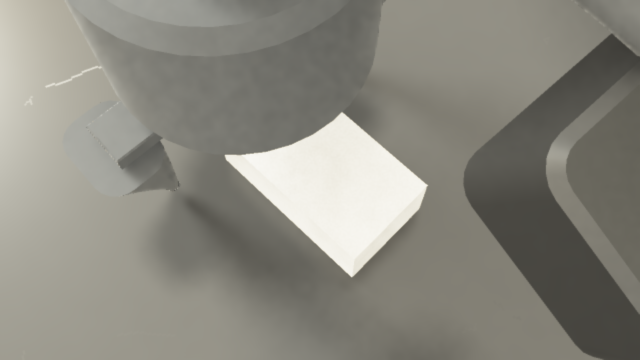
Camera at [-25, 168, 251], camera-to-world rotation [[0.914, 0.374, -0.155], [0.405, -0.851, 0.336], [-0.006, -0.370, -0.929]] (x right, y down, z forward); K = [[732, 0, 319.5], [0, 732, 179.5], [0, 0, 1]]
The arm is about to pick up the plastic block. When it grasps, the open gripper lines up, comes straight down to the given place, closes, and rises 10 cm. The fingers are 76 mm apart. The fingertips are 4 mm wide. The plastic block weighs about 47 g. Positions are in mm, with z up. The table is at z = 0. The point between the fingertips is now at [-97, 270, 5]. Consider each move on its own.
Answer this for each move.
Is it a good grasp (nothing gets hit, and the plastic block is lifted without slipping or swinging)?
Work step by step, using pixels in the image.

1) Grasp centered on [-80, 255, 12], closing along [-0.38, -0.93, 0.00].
Open fingertips: [199, 233] and [356, 95]
Their height above the table: 12 mm
Way in: clear.
The fingers overlap it by 11 mm from their tips.
Width at the pads: 36 mm
Once gripped, the pads press on it about 5° from head-on.
Weight: about 47 g
Center of mass: [321, 171], 13 mm horizontally from the middle of where it's gripped
The pads can hold that.
Answer: Yes.

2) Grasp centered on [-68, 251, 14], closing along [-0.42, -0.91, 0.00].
Open fingertips: [220, 251] and [387, 117]
Their height above the table: 14 mm
Way in: clear.
The fingers overlap it by 9 mm from their tips.
Width at the pads: 35 mm
Once gripped, the pads press on it head-on.
Weight: about 47 g
Center of mass: [321, 171], 1 mm horizontally from the middle of where it's gripped
The pads can hold that.
Answer: Yes.

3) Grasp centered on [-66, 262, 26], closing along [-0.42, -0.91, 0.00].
Open fingertips: [238, 214] and [408, 79]
Their height above the table: 26 mm
Way in: clear.
Between the pads: nothing. They close 3 mm short of it.
Answer: No.
